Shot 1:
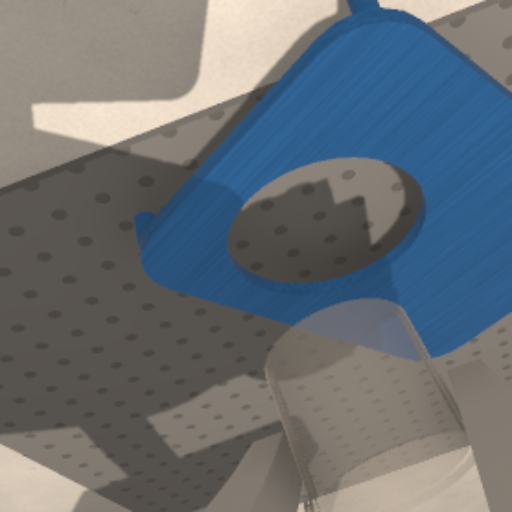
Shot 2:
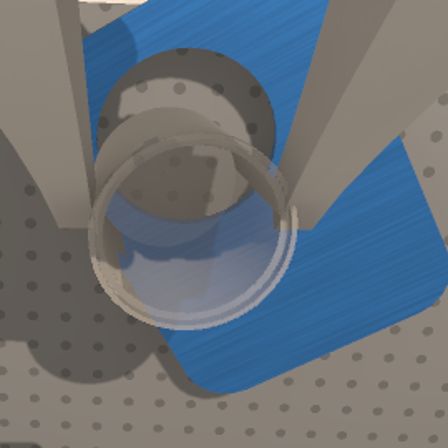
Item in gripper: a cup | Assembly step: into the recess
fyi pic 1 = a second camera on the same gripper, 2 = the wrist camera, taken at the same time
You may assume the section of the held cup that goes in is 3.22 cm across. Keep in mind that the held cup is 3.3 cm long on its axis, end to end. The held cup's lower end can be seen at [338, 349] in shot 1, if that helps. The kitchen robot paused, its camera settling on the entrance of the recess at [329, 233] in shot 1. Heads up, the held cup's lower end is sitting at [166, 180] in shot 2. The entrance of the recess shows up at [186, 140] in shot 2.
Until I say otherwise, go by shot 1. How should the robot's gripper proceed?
Tilt the cup's tail end 7° left, pivoting on its leading end. Move the cup 5.4 mm right. Then slide it straight in.
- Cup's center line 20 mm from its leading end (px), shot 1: [374, 428]
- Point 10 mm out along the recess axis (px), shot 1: [340, 269]
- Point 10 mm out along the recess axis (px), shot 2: [188, 151]
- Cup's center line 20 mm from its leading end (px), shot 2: [182, 212]
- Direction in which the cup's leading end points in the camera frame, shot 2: [-0.12, -0.39, 0.91]
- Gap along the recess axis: 27.4 mm
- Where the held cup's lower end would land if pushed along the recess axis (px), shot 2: [163, 147]
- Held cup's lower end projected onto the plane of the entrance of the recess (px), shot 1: [307, 246]
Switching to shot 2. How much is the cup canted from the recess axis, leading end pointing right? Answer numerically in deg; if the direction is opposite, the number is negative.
-7
